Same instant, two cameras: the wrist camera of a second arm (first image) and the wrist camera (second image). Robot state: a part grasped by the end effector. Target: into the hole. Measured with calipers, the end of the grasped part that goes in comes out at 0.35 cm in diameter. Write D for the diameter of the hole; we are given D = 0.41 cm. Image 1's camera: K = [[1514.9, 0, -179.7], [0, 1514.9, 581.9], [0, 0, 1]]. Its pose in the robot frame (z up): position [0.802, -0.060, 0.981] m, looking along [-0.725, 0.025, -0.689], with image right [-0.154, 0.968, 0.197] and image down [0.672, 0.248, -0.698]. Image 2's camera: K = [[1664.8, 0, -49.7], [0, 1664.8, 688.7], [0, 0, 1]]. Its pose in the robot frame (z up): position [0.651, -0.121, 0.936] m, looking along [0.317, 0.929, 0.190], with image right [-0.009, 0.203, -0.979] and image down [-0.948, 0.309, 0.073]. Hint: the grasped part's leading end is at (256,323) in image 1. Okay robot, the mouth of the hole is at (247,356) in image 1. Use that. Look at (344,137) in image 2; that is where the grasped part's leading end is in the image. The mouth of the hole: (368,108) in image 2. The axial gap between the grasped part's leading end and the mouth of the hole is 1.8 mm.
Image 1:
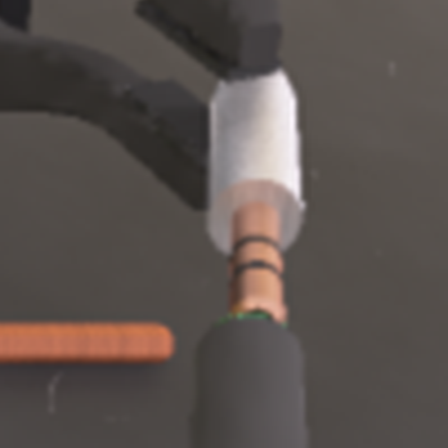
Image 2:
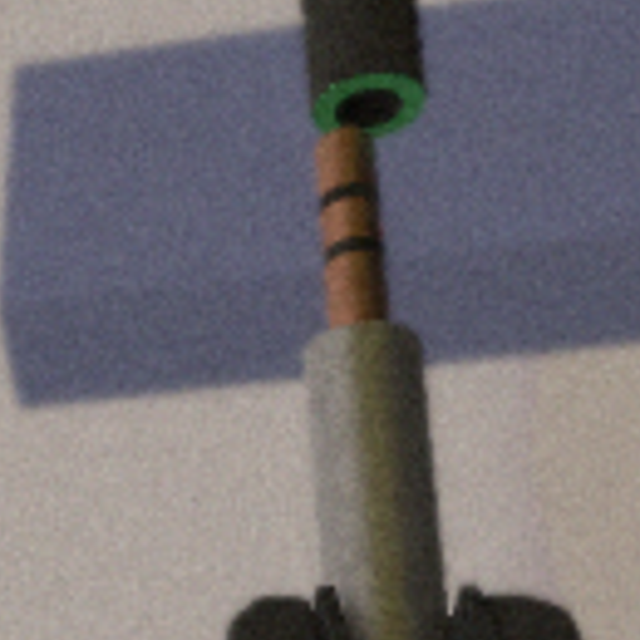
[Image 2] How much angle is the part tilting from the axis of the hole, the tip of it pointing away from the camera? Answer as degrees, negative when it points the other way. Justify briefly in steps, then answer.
If it were straight, the part would be seen about 57° from end-on
It's seen about 57° from end-on
Its tail end leans 57 - 57 = 0°
Answer: 0
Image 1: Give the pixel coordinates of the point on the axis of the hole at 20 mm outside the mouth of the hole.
(245,209)
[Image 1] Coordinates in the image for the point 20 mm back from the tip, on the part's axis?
(253,180)
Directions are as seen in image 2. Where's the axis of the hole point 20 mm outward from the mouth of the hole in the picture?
(396,413)
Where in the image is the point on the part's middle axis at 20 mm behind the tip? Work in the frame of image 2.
(370,445)
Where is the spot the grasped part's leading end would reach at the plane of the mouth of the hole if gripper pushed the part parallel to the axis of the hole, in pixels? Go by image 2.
(342,112)
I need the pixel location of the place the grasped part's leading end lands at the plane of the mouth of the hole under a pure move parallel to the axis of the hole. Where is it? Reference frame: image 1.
(256,338)
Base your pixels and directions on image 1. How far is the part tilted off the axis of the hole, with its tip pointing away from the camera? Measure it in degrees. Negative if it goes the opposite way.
0
